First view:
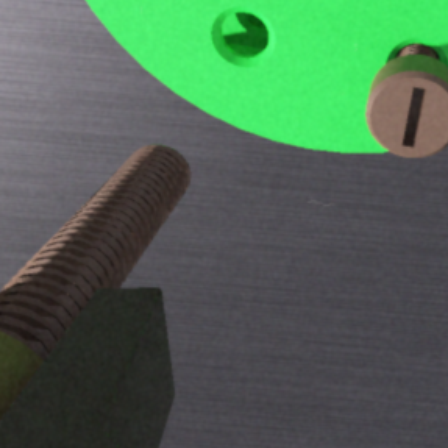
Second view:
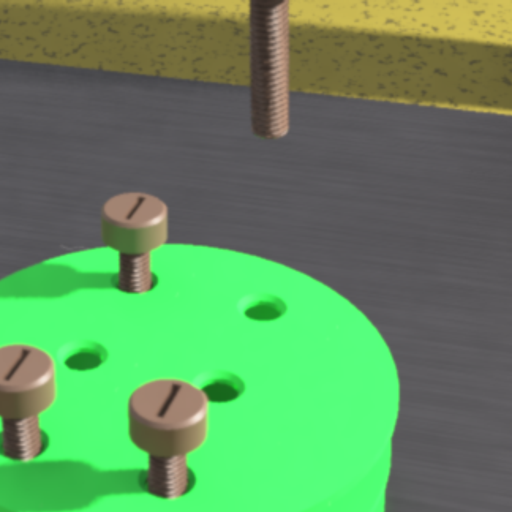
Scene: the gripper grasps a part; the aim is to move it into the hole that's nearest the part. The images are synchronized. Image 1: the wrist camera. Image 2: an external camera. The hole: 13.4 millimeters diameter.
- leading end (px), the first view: (160,172)
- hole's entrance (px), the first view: (243,37)
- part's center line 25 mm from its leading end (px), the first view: (105,238)
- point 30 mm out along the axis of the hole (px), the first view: (211,82)
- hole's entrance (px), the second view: (262,307)
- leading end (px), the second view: (269,129)
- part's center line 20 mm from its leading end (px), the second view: (269,74)
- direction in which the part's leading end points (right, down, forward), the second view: [0.09, 0.71, 0.70]
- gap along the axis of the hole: 67.1 mm
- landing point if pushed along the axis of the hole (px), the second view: (259,304)
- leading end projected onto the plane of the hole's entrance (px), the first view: (247,43)
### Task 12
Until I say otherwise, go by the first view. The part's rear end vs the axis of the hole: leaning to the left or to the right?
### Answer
right
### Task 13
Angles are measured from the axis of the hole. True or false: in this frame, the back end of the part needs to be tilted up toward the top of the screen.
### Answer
False
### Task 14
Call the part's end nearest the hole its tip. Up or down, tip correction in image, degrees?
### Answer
Up 8°
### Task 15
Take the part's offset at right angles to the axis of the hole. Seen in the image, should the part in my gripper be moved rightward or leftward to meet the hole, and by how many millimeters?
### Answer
Leftward, 1.1 mm
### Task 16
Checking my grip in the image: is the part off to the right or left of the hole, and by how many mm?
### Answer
Right, 1.1 mm
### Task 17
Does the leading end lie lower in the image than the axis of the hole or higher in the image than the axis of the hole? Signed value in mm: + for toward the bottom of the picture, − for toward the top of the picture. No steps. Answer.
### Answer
1.7
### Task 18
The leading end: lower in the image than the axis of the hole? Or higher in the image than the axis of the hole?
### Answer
lower
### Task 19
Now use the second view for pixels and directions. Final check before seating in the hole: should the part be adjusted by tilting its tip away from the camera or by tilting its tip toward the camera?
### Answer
It should be adjusted by tilting its tip 7° toward the camera.
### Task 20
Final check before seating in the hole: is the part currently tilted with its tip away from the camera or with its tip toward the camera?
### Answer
It is tilted with its tip 7° away from the camera.
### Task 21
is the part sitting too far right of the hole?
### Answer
no
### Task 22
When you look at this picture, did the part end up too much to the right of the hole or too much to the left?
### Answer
left
